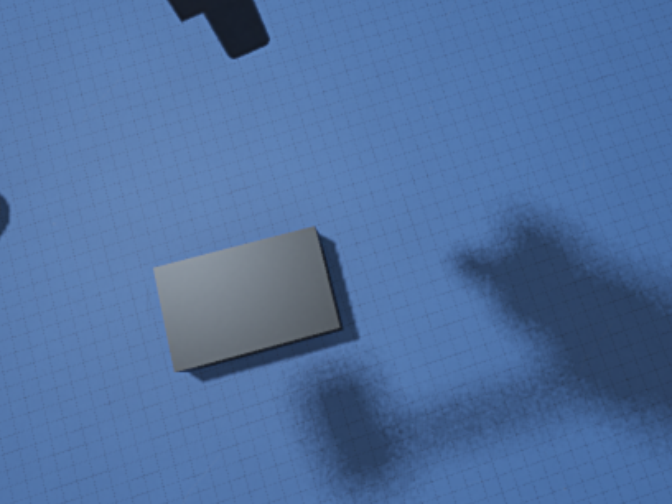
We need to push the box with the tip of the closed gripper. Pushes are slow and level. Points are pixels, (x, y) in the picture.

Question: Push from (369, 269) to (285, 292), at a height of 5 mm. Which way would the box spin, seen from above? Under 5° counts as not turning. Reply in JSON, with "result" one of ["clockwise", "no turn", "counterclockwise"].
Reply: {"result": "no turn"}
